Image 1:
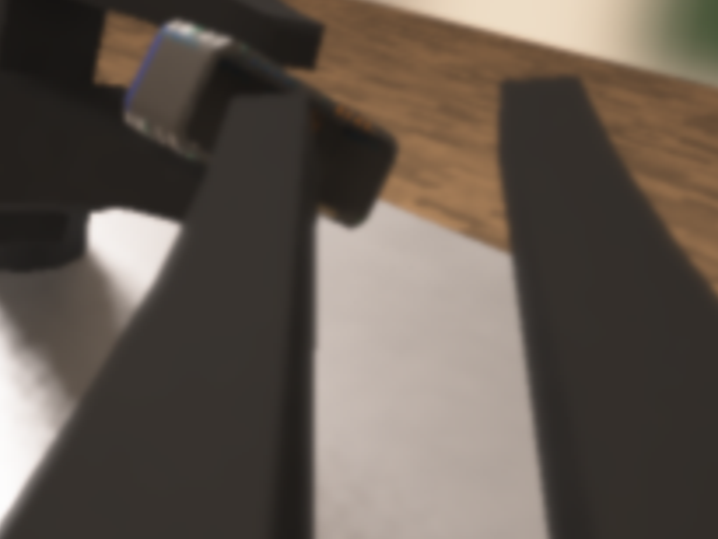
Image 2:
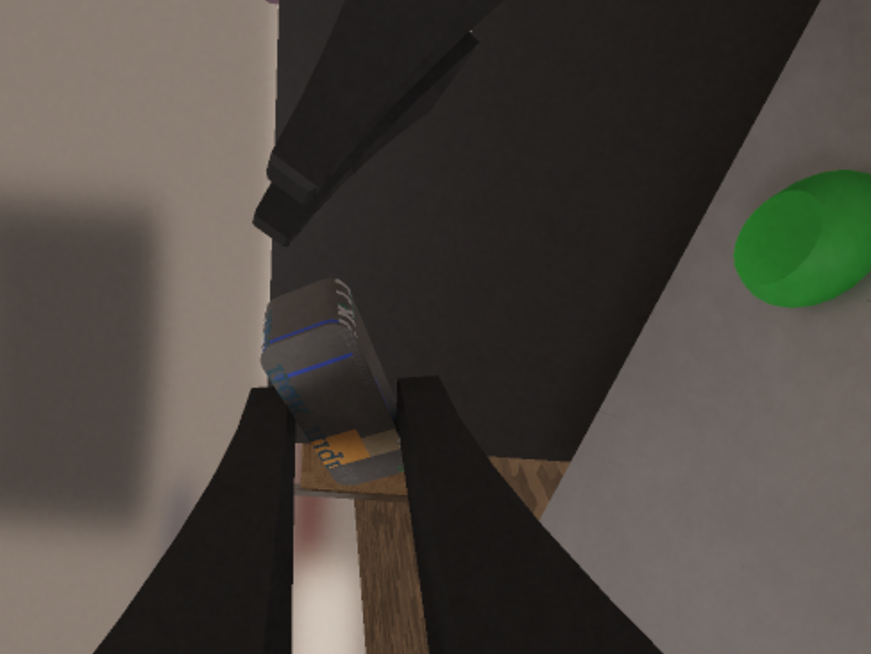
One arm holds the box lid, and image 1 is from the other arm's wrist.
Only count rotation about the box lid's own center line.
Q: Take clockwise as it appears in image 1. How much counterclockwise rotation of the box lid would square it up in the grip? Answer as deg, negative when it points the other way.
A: 17.6
